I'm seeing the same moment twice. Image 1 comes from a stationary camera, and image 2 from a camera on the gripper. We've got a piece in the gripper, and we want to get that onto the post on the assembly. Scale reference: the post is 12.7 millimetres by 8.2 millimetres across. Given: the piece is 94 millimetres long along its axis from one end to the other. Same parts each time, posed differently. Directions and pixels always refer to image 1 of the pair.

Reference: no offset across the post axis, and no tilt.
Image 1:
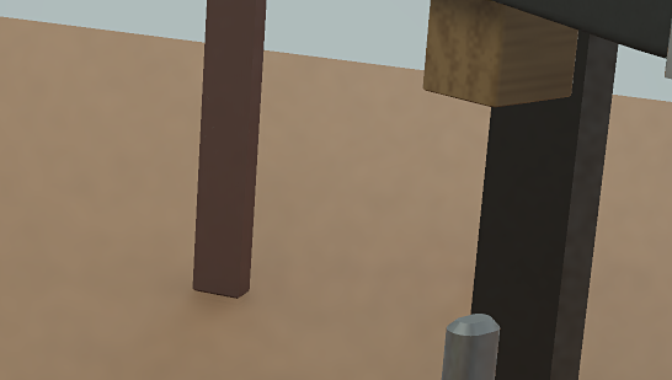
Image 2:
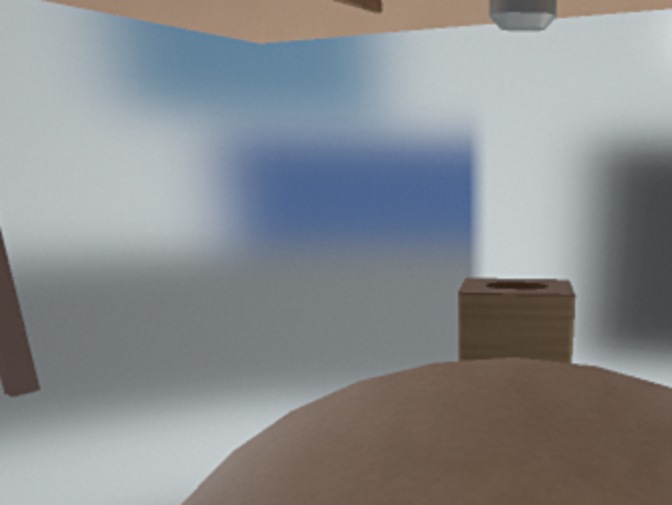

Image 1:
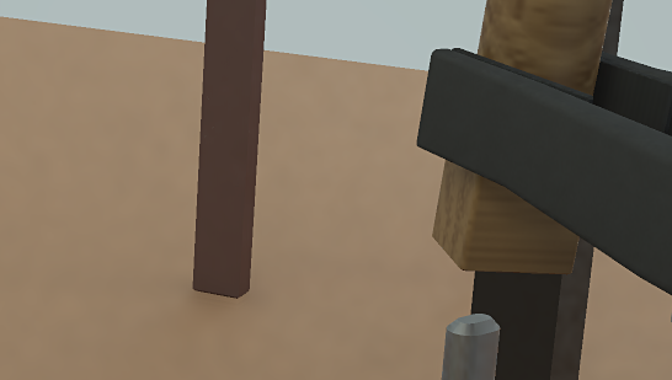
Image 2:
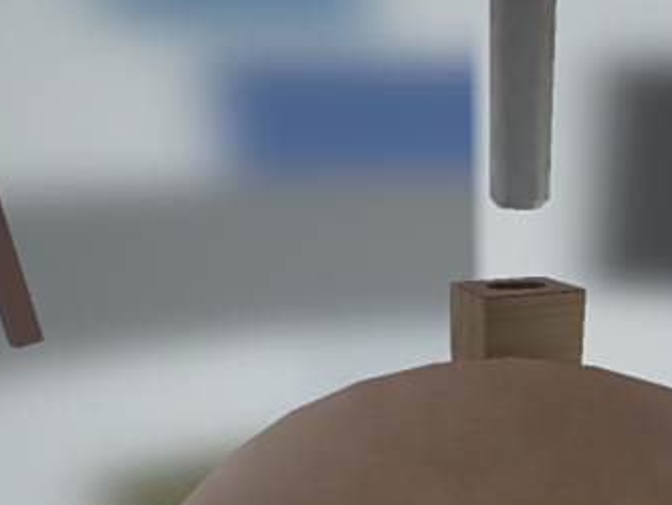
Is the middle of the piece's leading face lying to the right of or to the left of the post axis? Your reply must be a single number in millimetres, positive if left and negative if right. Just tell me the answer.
-4.1
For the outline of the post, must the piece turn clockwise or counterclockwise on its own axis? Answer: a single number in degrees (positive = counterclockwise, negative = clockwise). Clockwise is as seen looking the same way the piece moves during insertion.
+27.8
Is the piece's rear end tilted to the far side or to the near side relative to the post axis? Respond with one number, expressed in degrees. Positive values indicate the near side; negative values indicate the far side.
+3.3
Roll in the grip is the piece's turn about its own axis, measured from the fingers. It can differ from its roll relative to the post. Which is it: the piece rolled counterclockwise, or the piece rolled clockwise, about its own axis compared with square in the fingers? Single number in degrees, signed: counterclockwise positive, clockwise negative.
-27.8

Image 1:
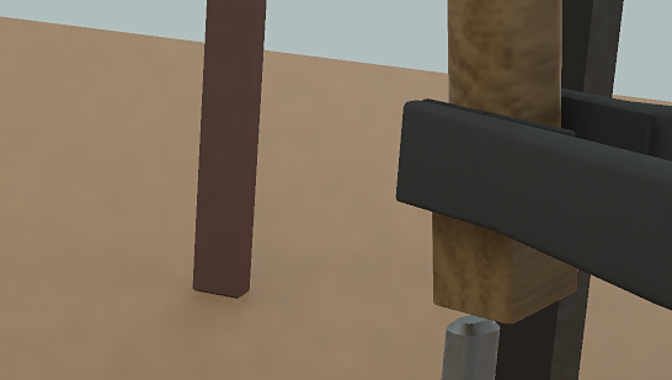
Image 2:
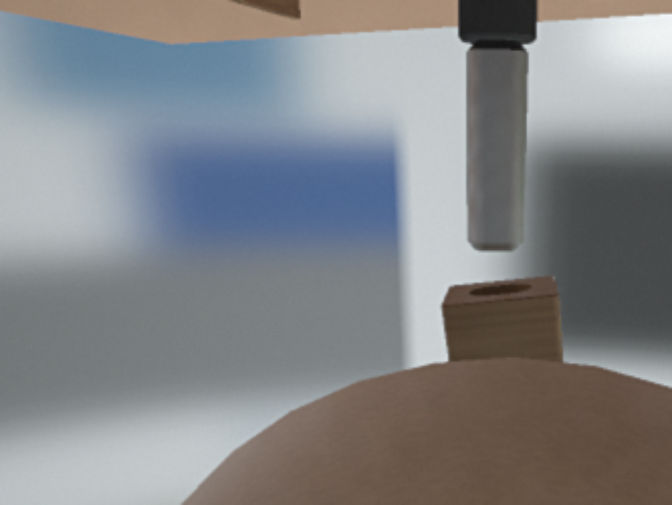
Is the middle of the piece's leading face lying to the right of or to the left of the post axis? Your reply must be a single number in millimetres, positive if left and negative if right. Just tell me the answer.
-5.9
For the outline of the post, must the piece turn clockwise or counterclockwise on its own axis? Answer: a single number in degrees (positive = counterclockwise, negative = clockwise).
-5.9
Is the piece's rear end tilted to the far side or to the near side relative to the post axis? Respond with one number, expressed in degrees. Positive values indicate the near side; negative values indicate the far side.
+4.1
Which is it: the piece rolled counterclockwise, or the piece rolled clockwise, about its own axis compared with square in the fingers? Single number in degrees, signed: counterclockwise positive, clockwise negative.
-0.1

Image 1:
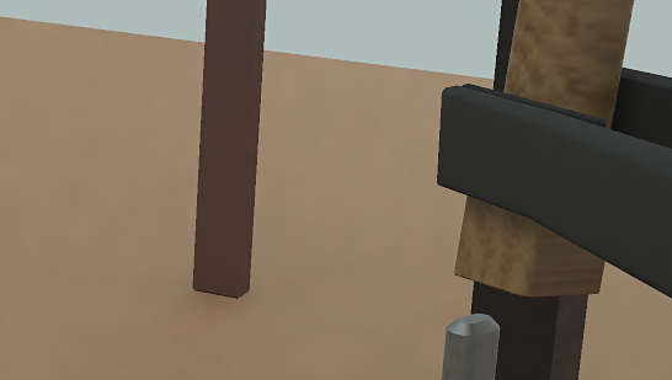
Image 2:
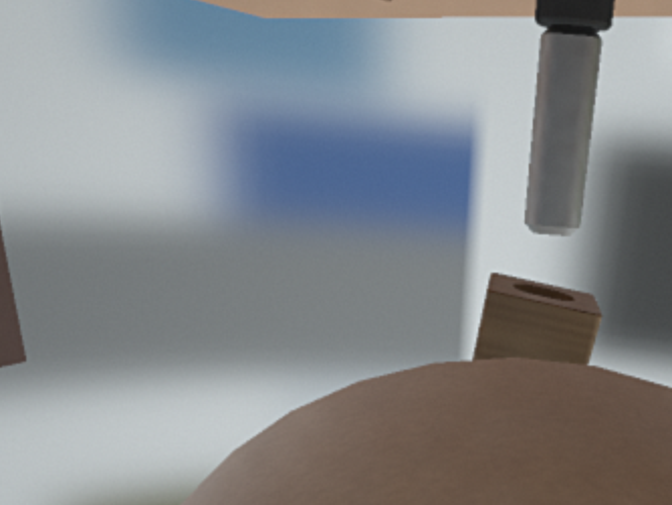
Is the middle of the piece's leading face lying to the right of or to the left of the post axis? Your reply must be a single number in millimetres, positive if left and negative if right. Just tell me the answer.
-9.9
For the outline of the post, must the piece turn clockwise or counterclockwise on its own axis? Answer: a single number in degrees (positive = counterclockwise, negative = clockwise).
0.0
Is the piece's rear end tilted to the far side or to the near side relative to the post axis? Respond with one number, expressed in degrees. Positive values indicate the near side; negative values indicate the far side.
-7.0
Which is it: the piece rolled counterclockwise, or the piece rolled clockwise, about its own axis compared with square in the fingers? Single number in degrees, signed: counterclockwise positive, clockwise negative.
+0.2
